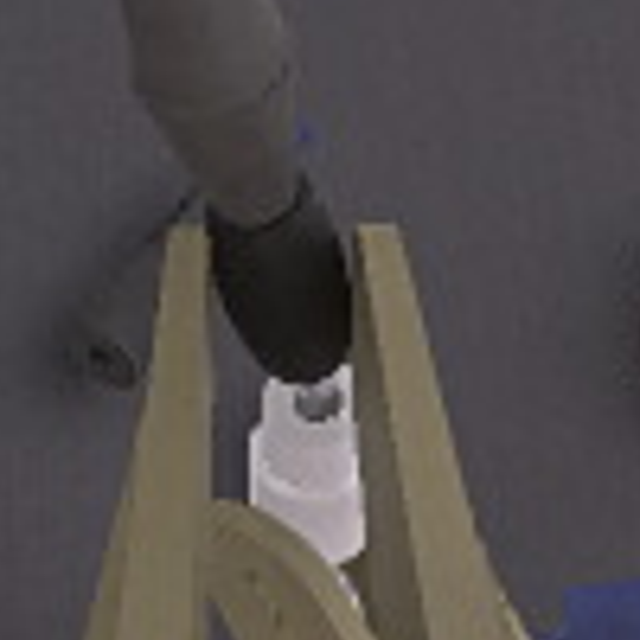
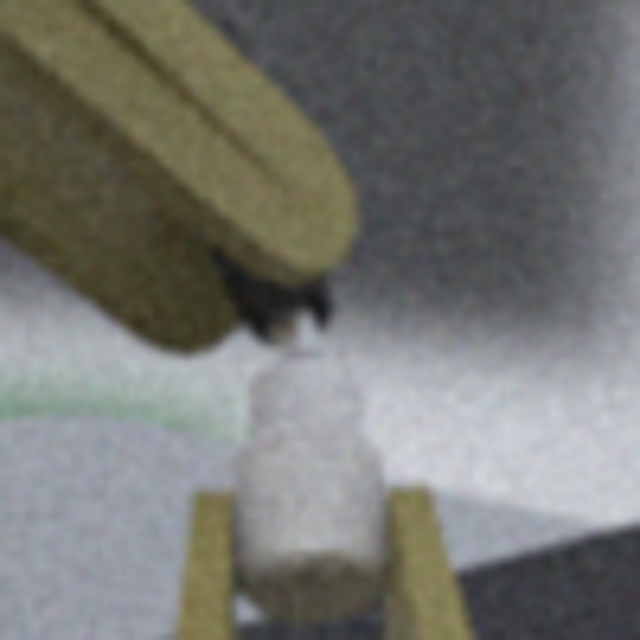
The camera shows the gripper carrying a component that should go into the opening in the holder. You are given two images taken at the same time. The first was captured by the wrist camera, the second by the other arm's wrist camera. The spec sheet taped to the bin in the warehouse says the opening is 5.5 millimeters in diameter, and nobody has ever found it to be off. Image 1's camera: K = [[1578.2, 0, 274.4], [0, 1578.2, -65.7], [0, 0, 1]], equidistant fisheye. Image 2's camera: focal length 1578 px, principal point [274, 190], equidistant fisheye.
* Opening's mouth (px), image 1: [317, 401]
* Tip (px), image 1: [316, 382]
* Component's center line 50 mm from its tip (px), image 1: [216, 72]
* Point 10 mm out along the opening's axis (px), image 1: [319, 343]
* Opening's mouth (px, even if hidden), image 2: [306, 390]
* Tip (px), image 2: [305, 367]
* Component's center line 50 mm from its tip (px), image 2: [214, 72]
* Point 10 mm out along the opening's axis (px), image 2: [303, 313]
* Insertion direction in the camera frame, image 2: [0.02, 0.76, -0.65]
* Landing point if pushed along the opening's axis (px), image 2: [306, 391]
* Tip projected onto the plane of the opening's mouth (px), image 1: [316, 400]

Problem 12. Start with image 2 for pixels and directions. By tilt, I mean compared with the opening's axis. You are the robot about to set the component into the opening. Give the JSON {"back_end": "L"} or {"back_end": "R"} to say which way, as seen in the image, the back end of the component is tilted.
{"back_end": "L"}

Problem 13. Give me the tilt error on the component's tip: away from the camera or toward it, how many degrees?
Toward the camera, 5°

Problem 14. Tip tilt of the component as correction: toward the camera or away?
As correction, the tip should be tilted 5° away from the camera.
